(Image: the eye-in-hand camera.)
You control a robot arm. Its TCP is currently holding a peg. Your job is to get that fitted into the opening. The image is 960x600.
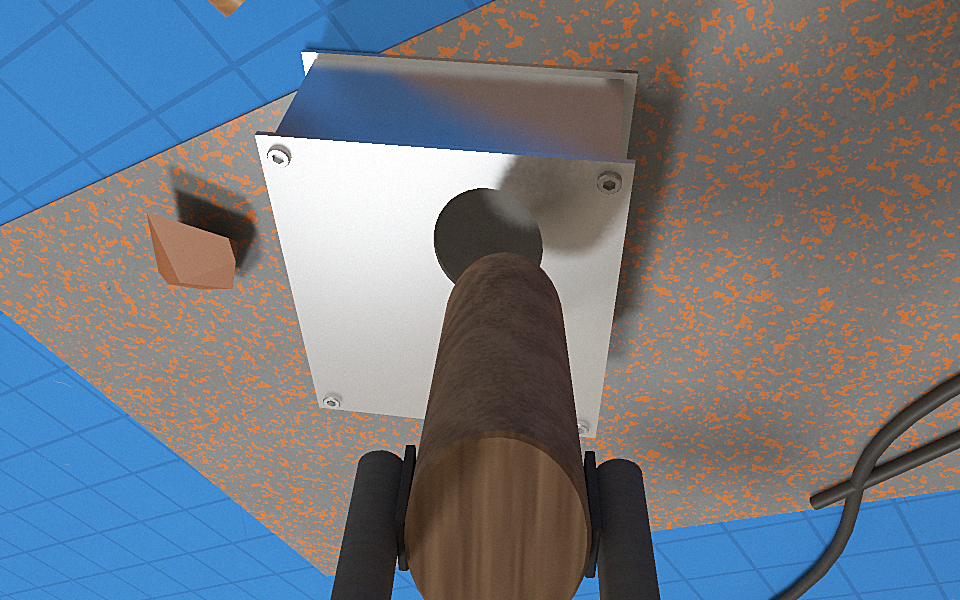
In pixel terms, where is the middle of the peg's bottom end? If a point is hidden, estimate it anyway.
(503, 327)

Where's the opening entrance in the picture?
(487, 247)

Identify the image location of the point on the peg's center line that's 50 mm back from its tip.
(500, 434)

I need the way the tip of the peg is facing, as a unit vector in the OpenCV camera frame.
[0.04, -0.37, 0.93]

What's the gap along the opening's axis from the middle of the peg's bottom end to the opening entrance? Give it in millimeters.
27.5 mm

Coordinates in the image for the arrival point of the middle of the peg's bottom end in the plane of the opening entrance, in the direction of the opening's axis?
(516, 251)

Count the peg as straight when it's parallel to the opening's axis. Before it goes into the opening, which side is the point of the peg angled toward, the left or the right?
It's angled toward the left.

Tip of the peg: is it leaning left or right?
Left.

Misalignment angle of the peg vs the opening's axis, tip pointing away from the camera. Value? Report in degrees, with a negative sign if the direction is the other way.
24.3

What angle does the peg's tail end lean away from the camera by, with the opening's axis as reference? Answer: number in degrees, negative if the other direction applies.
-24.3
